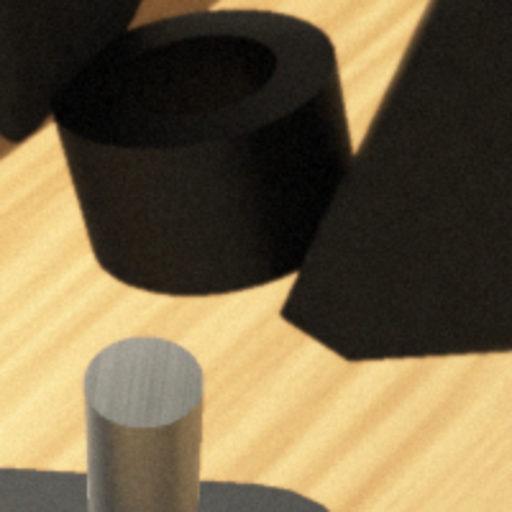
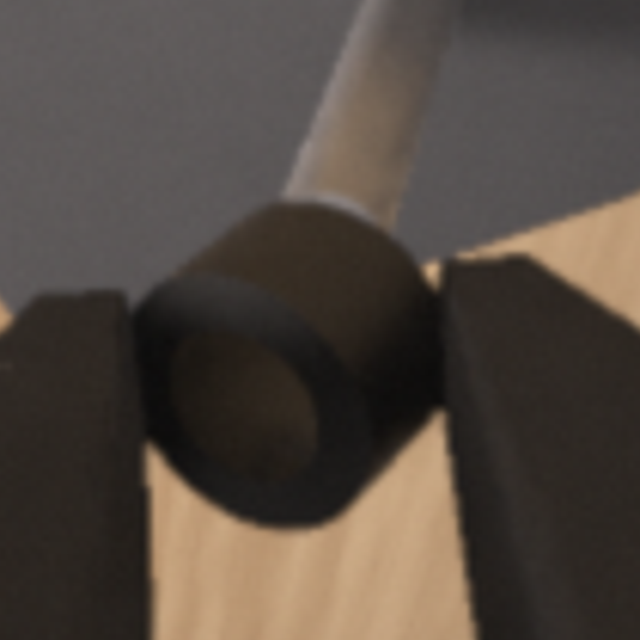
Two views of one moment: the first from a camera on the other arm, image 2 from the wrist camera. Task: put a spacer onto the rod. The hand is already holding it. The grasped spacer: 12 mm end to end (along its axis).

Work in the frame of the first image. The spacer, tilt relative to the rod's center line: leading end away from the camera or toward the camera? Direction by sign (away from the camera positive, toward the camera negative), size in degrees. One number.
-14
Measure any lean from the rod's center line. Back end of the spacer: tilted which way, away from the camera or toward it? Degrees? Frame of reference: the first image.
Away from the camera, 14°
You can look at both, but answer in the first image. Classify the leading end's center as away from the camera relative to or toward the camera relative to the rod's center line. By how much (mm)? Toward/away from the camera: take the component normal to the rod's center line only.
away, 1.9 mm
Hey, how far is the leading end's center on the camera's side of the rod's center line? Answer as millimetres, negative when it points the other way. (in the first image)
-1.9
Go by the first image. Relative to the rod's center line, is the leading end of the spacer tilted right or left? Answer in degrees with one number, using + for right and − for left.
+13
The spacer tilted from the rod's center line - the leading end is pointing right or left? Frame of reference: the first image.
right
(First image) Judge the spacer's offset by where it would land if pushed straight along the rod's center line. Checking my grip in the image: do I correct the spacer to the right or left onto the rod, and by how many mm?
Left, 5.9 mm
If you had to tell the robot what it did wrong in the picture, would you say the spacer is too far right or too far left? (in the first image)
I'd say it's too far right.
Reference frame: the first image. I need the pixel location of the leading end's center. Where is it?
[227, 219]
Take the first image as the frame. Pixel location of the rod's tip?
[144, 381]
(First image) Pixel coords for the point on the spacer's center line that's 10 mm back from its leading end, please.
[199, 100]
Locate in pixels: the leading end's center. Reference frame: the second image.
[333, 324]
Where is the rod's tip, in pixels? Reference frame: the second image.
[326, 241]
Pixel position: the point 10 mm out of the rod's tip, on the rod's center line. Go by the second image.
[299, 314]
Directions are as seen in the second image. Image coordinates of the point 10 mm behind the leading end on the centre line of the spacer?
[258, 392]
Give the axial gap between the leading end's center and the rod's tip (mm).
16.7 mm
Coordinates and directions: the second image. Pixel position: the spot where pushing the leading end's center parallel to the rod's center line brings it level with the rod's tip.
[376, 198]
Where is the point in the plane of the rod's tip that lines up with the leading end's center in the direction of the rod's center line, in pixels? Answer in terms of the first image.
[219, 364]
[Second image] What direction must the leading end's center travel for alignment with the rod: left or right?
left
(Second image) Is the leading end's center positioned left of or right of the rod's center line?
right
